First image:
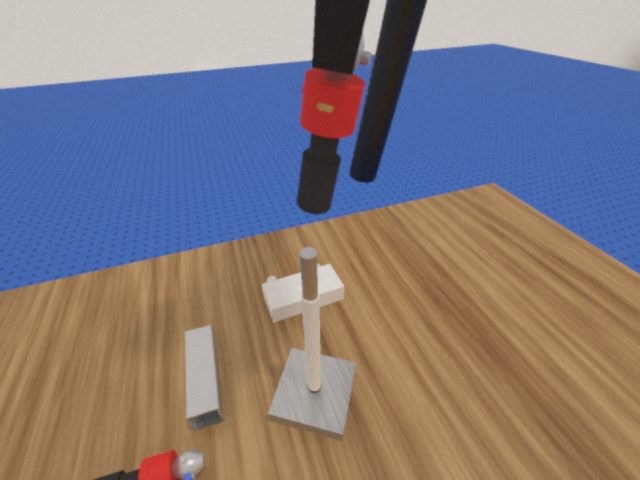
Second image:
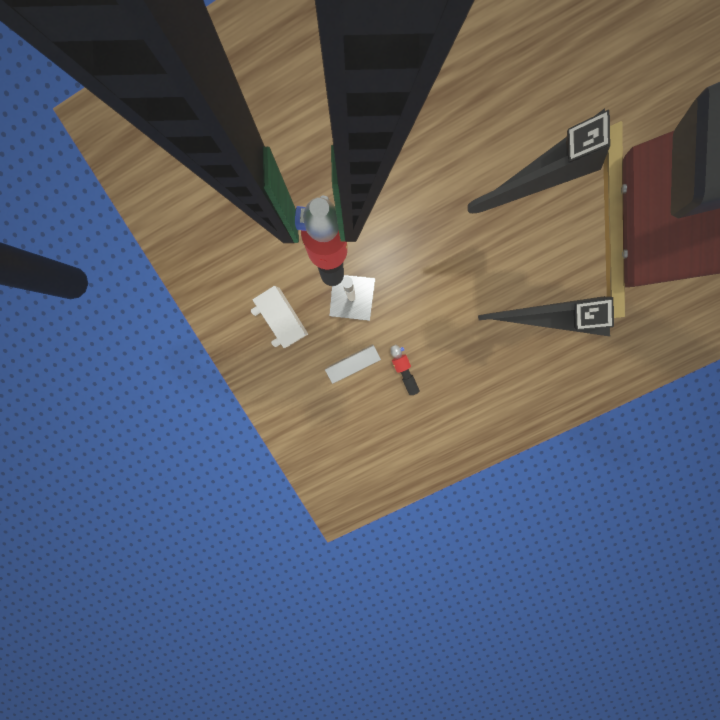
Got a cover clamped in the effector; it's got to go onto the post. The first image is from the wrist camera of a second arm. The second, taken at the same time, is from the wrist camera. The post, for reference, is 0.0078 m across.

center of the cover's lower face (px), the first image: [313, 204]
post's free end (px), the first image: [308, 252]
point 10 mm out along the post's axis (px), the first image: [307, 235]
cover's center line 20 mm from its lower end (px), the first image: [321, 161]
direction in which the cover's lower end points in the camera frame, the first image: [-0.14, 0.73, 0.67]
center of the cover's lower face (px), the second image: [332, 274]
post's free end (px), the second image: [347, 282]
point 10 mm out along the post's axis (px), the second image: [346, 279]
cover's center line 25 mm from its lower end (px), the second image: [328, 257]
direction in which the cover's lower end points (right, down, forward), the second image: [-0.04, 0.01, 1.00]
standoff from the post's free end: 20.1 mm
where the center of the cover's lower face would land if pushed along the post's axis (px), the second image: [335, 279]
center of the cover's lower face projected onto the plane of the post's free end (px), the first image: [314, 241]
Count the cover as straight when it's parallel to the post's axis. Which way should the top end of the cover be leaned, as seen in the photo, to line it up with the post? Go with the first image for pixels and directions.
Left
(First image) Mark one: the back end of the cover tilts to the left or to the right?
right
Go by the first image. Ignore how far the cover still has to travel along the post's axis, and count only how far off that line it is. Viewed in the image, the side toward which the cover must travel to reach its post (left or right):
Left
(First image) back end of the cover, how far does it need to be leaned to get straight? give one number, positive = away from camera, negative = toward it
+4°
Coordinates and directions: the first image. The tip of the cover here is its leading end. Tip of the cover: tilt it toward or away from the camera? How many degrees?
Toward, 4°
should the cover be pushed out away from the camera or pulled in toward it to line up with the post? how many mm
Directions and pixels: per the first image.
pulled in toward the camera, 8.0 mm
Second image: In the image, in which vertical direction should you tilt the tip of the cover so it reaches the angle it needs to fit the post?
Up
